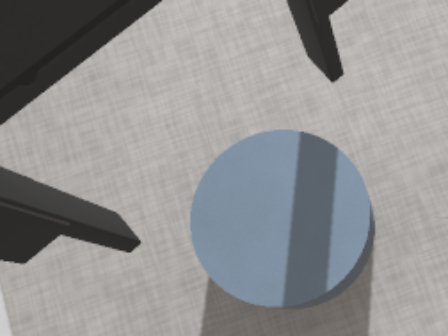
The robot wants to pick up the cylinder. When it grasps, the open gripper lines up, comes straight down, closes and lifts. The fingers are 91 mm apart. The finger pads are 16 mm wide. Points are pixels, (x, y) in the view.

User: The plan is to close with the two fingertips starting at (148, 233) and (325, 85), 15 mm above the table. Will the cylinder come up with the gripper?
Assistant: No.
